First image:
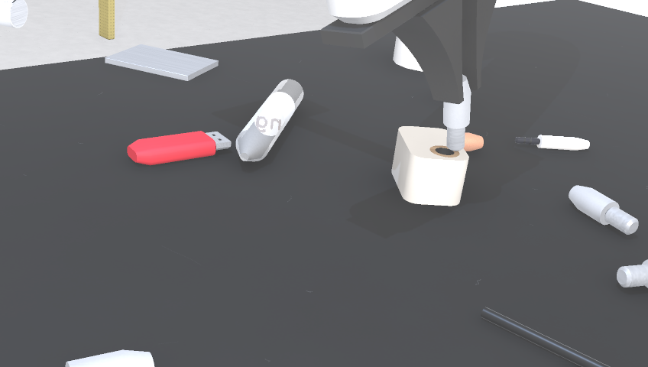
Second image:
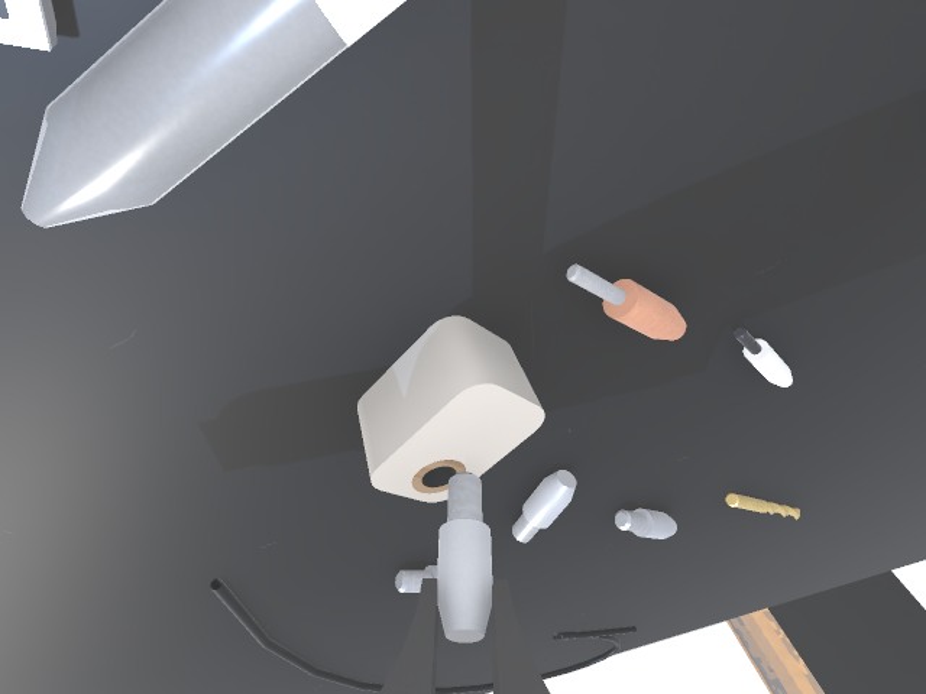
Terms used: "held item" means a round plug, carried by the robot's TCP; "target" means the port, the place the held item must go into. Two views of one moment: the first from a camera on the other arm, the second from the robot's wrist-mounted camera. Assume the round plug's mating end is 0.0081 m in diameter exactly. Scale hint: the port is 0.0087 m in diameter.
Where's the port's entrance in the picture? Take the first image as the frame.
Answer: [444, 151]
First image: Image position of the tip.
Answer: [455, 147]
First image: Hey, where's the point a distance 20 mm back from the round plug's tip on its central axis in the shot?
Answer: [456, 110]
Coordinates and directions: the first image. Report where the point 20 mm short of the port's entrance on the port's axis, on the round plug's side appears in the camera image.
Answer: [452, 109]
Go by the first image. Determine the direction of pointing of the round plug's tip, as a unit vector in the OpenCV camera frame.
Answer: [0.08, 0.80, 0.60]
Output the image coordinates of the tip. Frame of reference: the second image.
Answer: [464, 478]
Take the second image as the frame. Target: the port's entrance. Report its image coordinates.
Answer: [439, 477]
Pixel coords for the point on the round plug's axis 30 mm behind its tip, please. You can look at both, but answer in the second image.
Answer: [464, 604]
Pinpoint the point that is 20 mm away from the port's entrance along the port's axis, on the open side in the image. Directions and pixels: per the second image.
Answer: [462, 554]
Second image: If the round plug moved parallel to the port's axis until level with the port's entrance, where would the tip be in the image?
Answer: [463, 475]
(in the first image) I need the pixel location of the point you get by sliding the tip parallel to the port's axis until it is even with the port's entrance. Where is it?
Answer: [455, 149]
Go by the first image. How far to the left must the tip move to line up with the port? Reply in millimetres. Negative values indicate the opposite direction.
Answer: 4.4
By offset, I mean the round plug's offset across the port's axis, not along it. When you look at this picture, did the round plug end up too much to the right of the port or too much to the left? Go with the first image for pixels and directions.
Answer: right
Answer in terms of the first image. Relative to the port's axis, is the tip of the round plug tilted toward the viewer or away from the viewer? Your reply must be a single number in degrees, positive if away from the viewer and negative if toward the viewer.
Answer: 14
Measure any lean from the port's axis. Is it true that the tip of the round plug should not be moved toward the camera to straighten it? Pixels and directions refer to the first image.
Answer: No
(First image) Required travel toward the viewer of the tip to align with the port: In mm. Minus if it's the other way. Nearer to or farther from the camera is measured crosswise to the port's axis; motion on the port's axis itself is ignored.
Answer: 4.7
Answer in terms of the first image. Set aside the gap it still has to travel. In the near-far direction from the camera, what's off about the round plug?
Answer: It's too far from the camera.
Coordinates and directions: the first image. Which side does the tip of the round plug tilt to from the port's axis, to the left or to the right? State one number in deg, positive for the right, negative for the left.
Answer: 8
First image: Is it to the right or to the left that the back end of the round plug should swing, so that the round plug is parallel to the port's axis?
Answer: Right
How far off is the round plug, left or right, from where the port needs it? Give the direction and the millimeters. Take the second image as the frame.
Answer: 5.8 mm right
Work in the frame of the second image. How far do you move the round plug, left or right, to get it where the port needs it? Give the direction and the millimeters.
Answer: 5.8 mm left
